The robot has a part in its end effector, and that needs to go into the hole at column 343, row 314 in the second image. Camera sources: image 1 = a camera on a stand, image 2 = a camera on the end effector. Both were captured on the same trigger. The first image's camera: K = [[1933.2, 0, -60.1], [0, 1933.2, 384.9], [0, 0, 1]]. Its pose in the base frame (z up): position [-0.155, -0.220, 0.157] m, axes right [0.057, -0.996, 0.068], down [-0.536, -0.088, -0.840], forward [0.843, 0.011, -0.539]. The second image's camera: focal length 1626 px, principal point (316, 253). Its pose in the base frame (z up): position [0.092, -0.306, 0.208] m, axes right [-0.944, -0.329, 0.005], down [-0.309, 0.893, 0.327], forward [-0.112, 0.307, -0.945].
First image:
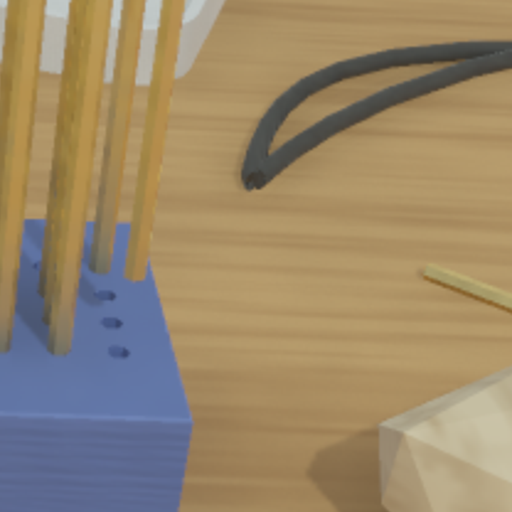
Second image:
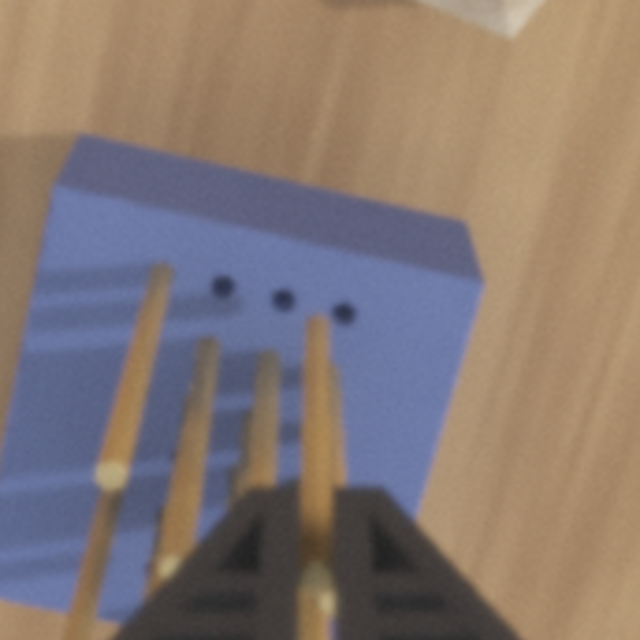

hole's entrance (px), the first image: (118, 352)
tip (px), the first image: (134, 277)
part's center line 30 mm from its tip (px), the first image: (164, 64)
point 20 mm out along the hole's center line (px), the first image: (136, 218)
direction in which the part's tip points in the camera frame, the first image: [-0.07, 0.84, 0.53]
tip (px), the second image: (316, 324)
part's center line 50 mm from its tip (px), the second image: (316, 537)
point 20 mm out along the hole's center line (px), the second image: (347, 380)
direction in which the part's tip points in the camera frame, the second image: [0.00, -0.32, 0.95]
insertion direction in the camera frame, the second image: [-0.01, -0.33, 0.95]
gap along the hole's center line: 9 mm
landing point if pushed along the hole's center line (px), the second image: (316, 296)
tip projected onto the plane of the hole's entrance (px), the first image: (125, 337)
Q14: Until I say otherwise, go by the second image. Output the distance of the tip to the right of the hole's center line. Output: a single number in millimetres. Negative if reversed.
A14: -3
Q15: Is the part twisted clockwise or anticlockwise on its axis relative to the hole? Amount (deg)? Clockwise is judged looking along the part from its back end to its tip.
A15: Hard to tell from this view: probably between 5° clockwise and 29° anticlockwise. A closer look or another angle would help.
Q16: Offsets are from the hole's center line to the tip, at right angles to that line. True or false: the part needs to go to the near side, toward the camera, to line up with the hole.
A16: False
